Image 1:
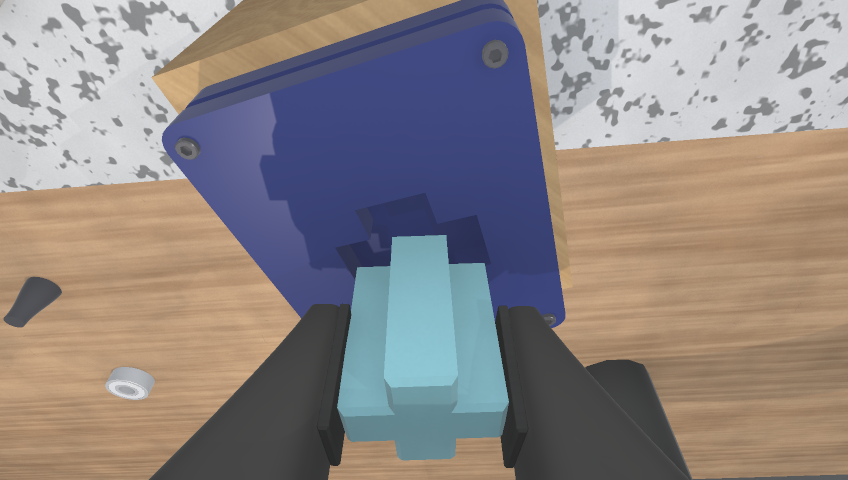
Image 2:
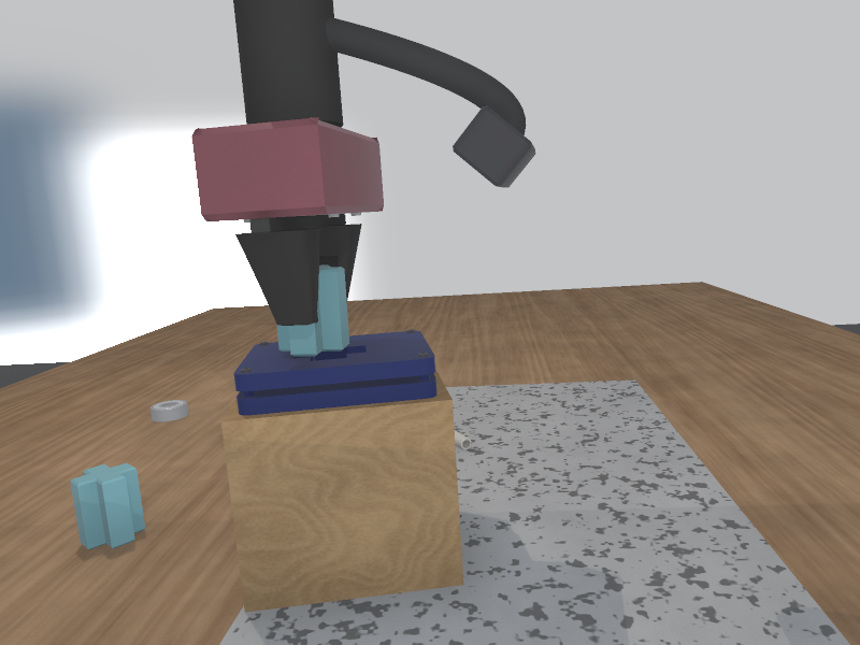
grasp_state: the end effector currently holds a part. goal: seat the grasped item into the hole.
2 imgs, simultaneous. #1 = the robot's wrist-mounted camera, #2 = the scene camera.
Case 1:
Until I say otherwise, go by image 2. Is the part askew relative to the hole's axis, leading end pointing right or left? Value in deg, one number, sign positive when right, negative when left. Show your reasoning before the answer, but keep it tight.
Leading end at (314, 348)
10 mm back along its center line: (313, 329)
If it were straight, that would be at (313, 329)
The difference has a component of 0.3 px right
At about 2.02 px/mm, that's 0.3 / 2.02 = 0.1 mm
Its rear end leans asin(0.1 / 10) = 1° that way, so its leading end points left
Answer: -1
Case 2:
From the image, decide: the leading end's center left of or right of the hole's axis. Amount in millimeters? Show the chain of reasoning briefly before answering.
Leading end at (314, 348), hole at (329, 351)
Gap along the axis ≈ 2.1 mm
Pushed straight in, it lands at (315, 352)
Its miss has a component of 13.9 px left
Scale that way ≈ 2.0 px/mm
Offset = 13.9 / 2.0 = 7.0 mm
Answer: 7.0 mm left
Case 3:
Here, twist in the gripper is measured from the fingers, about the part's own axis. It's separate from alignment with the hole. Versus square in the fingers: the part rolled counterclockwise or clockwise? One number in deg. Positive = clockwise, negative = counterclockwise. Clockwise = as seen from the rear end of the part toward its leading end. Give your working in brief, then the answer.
Across its leading end, its midline runs from (286, 349) to (344, 348)
Square in the fingers, that would run from (286, 348) to (343, 348)
So it's rolled about 2° counterclockwise
Answer: -2
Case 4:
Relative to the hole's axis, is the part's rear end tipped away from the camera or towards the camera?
Towards
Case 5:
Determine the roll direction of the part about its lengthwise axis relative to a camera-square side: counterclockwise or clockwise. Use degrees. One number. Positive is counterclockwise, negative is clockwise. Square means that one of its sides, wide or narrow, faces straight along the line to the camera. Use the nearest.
-19
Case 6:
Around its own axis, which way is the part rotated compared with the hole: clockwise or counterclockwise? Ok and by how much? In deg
15 degrees clockwise
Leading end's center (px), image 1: (421, 279)
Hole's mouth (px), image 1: (414, 256)
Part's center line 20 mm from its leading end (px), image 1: (422, 341)
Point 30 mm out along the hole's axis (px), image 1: (410, 355)
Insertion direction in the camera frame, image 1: [0.01, -0.67, 0.74]
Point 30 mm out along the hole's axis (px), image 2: (323, 293)
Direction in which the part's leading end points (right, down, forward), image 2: [0.04, 0.98, 0.20]
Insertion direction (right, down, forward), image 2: [0.06, 0.98, 0.17]
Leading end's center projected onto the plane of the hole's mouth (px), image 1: (421, 273)
